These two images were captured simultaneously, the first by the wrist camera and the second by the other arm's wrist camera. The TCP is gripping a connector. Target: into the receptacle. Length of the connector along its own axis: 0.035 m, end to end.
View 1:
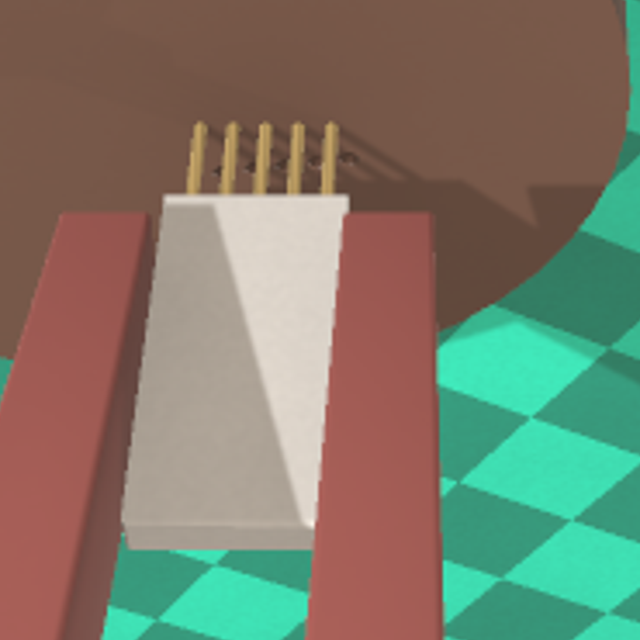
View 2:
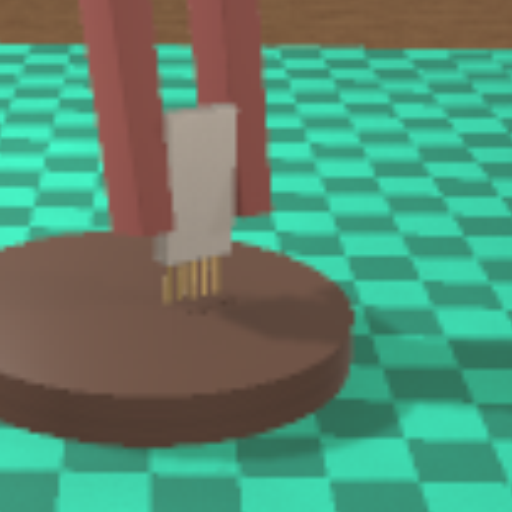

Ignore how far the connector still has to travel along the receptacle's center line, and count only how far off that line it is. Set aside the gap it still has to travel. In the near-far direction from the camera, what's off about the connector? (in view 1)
It's too near the camera.

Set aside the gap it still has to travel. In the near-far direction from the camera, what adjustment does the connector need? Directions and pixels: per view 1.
Move it farther from the camera.

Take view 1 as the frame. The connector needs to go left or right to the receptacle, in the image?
Right

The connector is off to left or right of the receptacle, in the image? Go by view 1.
Left

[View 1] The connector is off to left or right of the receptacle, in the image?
Left

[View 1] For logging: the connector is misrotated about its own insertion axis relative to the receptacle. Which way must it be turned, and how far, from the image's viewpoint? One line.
counterclockwise 10 degrees
